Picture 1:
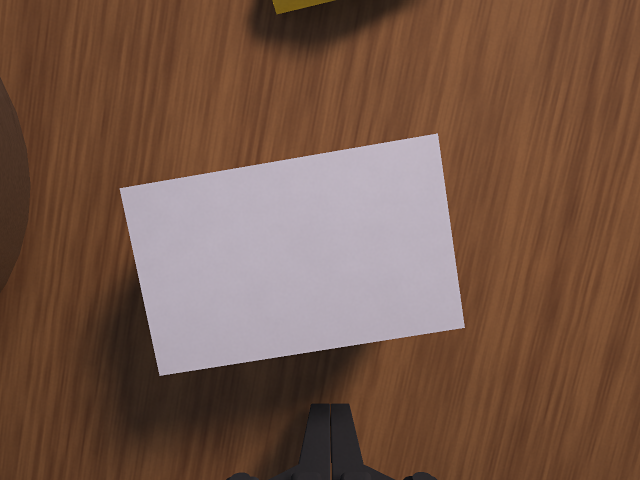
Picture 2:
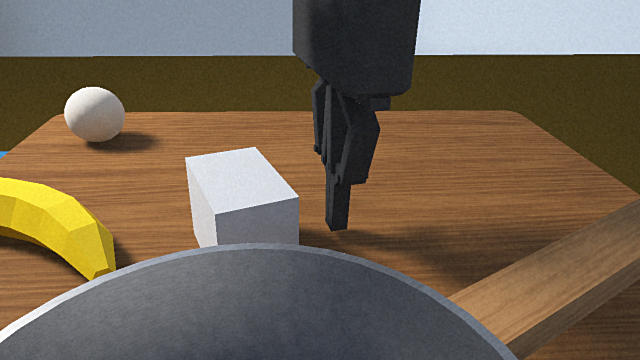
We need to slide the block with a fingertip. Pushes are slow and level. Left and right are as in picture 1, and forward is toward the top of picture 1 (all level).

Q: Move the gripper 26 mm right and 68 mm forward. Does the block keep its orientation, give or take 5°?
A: No

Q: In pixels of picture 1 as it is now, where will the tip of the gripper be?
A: (418, 201)

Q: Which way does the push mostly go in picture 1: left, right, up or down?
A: up
